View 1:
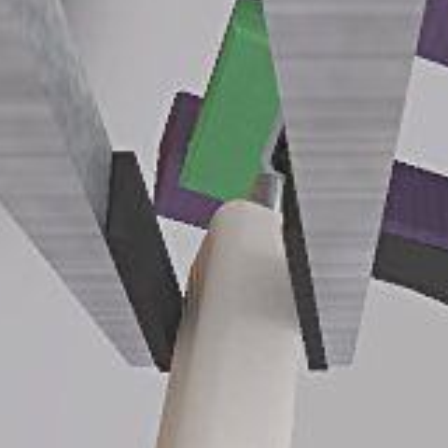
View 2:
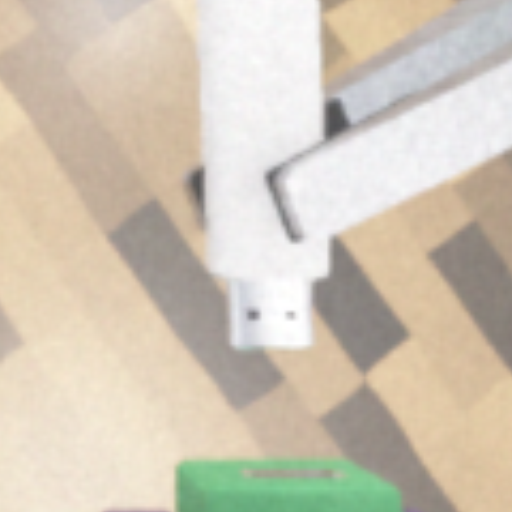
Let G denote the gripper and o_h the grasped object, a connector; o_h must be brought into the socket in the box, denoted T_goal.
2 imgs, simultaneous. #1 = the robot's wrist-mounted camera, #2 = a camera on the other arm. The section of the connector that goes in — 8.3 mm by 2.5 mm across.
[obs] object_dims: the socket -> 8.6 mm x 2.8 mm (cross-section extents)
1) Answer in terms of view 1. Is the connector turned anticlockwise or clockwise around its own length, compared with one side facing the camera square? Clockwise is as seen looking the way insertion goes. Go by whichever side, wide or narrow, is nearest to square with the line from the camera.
clockwise
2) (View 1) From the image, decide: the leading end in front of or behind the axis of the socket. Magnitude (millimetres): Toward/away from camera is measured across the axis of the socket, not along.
behind, 1.1 mm
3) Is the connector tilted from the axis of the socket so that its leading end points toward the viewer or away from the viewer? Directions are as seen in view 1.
toward
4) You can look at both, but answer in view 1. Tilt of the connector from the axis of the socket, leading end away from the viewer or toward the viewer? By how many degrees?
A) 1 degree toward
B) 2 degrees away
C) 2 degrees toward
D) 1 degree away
C
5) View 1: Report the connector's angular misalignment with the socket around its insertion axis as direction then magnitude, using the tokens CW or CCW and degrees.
CW 3
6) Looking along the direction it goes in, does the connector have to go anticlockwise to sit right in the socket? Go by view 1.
Yes
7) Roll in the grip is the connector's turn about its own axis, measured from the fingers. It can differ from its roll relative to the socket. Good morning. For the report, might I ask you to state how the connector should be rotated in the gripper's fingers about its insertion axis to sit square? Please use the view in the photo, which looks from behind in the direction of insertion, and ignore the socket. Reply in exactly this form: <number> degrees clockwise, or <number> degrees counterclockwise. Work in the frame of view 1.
26 degrees counterclockwise
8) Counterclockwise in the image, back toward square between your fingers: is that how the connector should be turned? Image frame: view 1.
Yes
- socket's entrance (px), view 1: [294, 136]
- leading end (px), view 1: [255, 209]
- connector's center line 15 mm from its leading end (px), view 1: [240, 314]
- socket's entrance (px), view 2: [293, 473]
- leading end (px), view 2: [270, 347]
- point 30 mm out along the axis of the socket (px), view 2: [284, 165]
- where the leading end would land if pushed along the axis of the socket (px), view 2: [274, 470]
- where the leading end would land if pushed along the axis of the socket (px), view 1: [270, 140]
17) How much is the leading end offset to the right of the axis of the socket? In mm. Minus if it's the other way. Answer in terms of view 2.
-1.8
